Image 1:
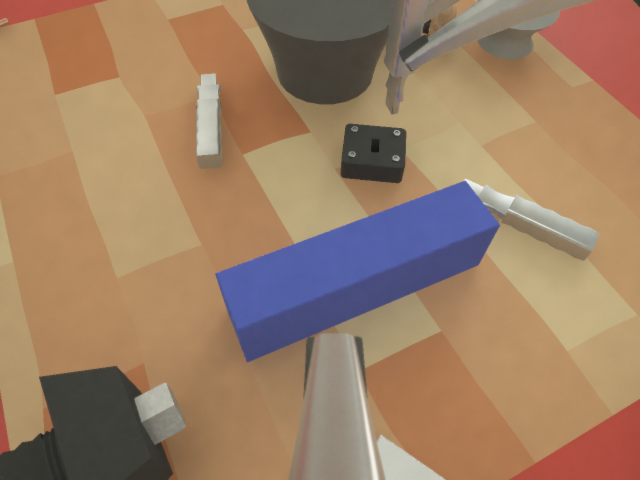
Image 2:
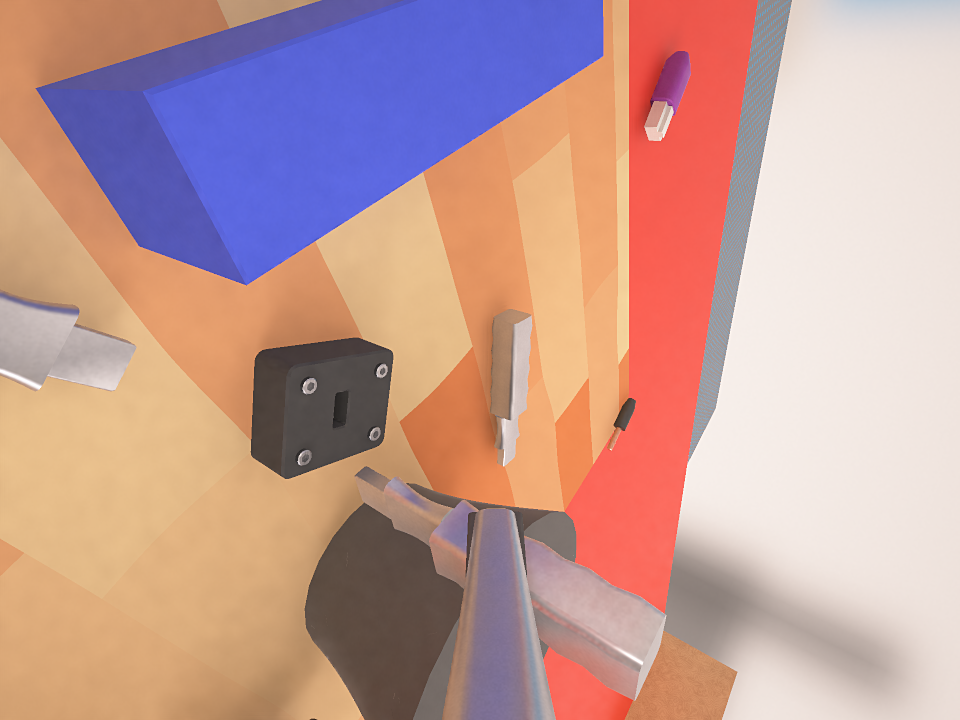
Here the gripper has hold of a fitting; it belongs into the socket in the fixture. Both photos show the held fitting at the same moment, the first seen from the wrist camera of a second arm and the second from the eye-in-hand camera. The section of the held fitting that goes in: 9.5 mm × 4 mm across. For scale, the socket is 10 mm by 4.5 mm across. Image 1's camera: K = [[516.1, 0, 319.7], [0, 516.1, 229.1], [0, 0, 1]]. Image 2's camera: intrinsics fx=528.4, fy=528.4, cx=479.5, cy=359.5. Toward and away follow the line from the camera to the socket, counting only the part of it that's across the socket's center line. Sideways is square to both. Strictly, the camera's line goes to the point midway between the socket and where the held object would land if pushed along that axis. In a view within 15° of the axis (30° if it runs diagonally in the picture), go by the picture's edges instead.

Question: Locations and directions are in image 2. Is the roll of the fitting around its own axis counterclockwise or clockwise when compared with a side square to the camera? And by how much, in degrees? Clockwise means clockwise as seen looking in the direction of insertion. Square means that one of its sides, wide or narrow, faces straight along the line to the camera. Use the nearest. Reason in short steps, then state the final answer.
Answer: Across its tip, its midline runs from [358, 488] to [369, 478]
Square to the camera, that would run from [359, 490] to [368, 476]
So it's rolled about 26° clockwise
=> 26° clockwise

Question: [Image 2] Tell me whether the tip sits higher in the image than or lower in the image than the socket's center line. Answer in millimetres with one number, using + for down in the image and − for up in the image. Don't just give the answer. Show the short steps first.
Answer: Tip at [364, 483], socket at [341, 409]
Gap along the axis ≈ 17.0 mm
Pushed straight in, it lands at [318, 456]
Its miss has a component of 52.2 px down in the image
Scale that way ≈ 3.99 px/mm
Offset = 52.2 / 3.99 = 13.1 mm
=> +13.1

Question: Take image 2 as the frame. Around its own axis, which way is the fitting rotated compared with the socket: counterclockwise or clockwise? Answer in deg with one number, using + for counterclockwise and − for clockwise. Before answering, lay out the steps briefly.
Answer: Across its tip, its midline runs from [358, 488] to [369, 478]
Matched to the socket, that would run from [358, 486] to [370, 481]
So it's rolled about 24° counterclockwise
=> +24

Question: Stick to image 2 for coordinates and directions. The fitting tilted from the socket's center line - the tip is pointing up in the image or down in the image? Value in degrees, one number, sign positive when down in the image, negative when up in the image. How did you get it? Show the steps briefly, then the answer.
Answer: Tip at [364, 483]
50 mm back along its center line: [543, 592]
If it were straight, that would be at [544, 590]
The difference has a component of 2.8 px down in the image
At about 5.55 px/mm, that's 2.8 / 5.55 = 0.5 mm
Its rear end leans asin(0.5 / 50) = 1° that way, so its tip points up in the image
=> -1

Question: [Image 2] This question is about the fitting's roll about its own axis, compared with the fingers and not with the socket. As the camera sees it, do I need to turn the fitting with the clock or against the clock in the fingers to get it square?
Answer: with

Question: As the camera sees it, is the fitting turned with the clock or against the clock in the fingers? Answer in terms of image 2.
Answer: against
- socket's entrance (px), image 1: [375, 145]
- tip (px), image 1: [391, 108]
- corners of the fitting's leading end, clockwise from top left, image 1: [385, 103], [391, 102], [398, 113], [391, 114]
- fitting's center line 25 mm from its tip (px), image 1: [398, 70]
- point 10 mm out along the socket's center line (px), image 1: [377, 132]
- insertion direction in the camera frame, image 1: [-0.01, 0.55, 0.83]
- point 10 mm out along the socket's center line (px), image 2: [368, 423]
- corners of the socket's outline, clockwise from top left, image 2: [336, 393], [350, 390], [346, 425], [333, 429]
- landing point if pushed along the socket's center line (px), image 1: [387, 131]
